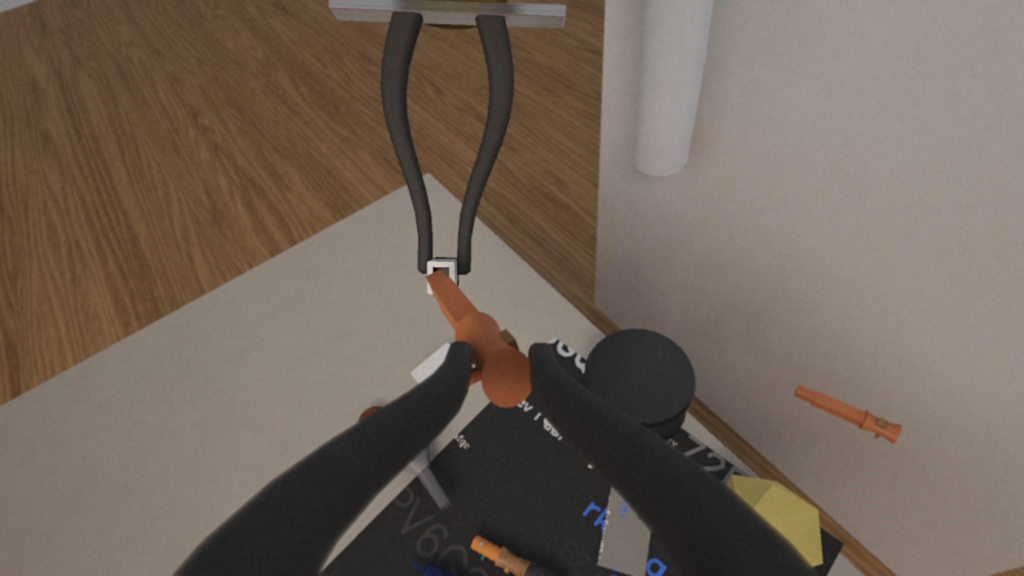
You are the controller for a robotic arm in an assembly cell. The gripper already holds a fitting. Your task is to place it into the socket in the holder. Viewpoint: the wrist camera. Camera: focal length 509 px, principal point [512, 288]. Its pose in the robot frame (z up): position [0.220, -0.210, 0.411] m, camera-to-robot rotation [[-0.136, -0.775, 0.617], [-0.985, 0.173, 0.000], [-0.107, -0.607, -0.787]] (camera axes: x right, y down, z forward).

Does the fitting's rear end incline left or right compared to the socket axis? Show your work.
Tip at [436, 281]
50 mm back along its center line: [474, 333]
If it were straight, that would be at [416, 302]
The difference has a component of 56.6 px right
At about 3.28 px/mm, that's 56.6 / 3.28 = 17.3 mm
Its rear end leans asin(17.3 / 50) = 20° that way, so its tip points left
=> right
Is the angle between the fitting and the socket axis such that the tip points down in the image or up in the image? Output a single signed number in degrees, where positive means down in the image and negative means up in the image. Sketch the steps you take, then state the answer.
Tip at [436, 281]
50 mm back along its center line: [474, 333]
If it were straight, that would be at [416, 302]
The difference has a component of 33.5 px down in the image
At about 3.21 px/mm, that's 33.5 / 3.21 = 10.4 mm
Its rear end leans asin(10.4 / 50) = 12° that way, so its tip points up in the image
=> -12
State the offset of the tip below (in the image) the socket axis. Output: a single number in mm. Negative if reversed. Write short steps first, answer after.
Tip at [436, 281], socket at [440, 278]
Gap along the axis ≈ 31.9 mm
Pushed straight in, it lands at [444, 272]
Its miss has a component of 5.2 px up in the image
Scale that way ≈ 2.16 px/mm
Offset = 5.2 / 2.16 = 2.4 mm
=> -2.4
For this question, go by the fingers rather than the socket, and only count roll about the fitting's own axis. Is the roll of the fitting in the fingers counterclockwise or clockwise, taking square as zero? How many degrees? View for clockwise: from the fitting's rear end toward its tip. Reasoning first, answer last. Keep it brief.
Across its tip, its midline runs from [429, 284] to [443, 278]
Square in the fingers, that would run from [429, 282] to [443, 280]
So it's rolled about 20° counterclockwise
=> counterclockwise, 20 degrees
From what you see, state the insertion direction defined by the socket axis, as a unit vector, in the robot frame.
[0.72, 0.00, -0.69]
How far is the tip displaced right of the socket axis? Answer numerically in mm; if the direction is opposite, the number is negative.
1.9
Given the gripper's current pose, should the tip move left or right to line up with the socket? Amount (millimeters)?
left, 1.9 mm
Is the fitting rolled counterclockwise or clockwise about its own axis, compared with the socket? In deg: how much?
counterclockwise, 22 degrees
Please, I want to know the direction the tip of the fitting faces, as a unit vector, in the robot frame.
[0.84, 0.30, -0.44]
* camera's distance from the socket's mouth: 23.6 cm
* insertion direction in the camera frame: [-0.02, -0.14, 0.99]
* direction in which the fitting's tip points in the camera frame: [-0.37, -0.33, 0.87]
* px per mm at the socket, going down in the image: 2.2
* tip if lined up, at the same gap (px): [431, 287]
